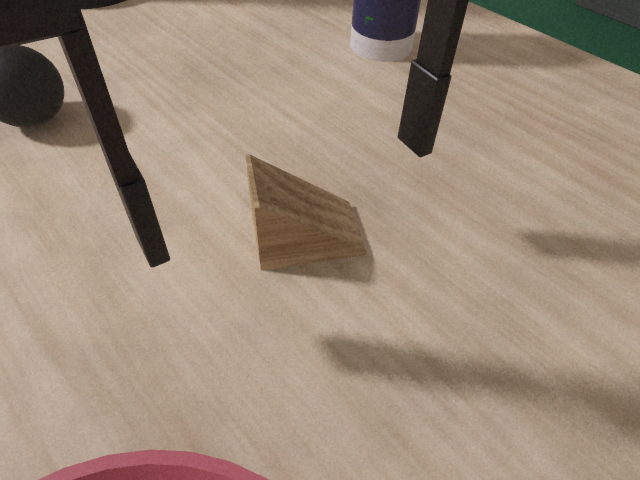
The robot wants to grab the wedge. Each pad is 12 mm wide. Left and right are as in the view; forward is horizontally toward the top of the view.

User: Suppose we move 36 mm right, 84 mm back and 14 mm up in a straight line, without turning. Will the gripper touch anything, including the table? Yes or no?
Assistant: No
